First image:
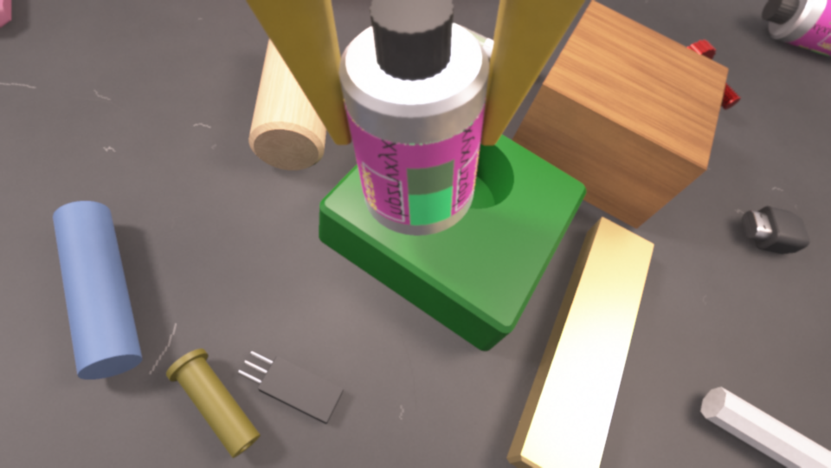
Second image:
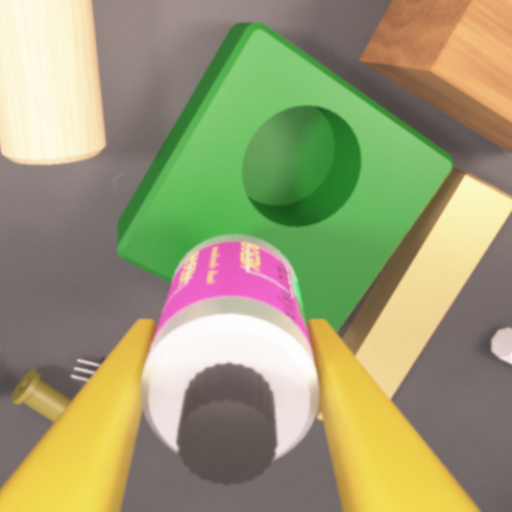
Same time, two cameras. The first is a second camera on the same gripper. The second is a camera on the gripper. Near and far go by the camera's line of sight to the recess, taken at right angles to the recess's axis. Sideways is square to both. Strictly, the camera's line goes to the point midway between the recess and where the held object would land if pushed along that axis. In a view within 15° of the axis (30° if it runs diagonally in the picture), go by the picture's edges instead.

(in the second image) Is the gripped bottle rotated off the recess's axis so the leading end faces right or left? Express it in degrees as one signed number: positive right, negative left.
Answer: 12.8
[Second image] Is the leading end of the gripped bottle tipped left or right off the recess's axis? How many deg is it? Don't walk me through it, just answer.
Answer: 12.8° right
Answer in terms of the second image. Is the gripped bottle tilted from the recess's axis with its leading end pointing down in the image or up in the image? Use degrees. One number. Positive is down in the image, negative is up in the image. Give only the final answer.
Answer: 2.1
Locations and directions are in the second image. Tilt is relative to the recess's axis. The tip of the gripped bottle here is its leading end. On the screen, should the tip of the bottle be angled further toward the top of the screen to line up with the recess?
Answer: Yes
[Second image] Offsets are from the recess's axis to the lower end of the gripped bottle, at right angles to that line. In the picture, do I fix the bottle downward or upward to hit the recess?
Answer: Fix it upward in the picture.
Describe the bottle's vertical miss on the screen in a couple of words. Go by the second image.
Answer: Too far down
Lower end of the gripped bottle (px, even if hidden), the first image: (418, 193)
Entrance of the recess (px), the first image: (469, 169)
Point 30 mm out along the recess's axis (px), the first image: (494, 116)
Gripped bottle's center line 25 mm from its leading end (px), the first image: (416, 138)
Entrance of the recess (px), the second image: (302, 168)
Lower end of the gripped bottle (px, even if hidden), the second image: (235, 291)
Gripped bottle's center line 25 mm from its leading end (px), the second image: (232, 334)
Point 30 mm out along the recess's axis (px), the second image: (339, 196)
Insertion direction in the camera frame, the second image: [-0.19, -0.34, 0.92]
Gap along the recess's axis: 20.4 mm
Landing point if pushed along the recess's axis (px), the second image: (222, 262)
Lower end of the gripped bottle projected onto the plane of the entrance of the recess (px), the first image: (407, 225)
